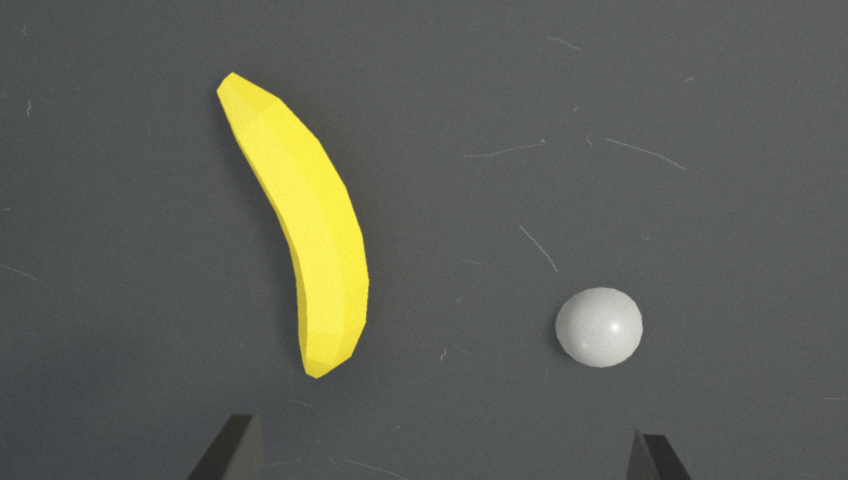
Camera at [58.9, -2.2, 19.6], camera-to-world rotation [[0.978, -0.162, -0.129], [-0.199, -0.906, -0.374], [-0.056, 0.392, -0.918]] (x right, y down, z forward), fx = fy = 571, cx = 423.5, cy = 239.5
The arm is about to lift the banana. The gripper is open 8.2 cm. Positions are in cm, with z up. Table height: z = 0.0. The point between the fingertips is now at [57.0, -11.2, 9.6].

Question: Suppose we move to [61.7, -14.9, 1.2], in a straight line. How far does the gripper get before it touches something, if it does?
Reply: All the way
